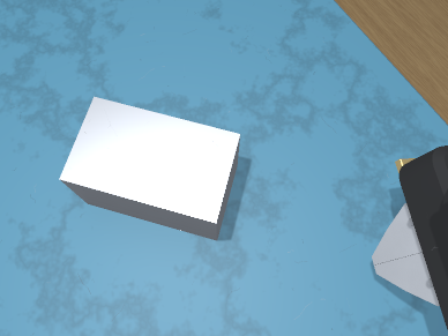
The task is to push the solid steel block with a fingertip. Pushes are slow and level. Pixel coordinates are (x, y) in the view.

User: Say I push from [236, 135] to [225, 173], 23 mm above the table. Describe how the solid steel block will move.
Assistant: It slides, and turns clockwise by about 20° (seen from above).
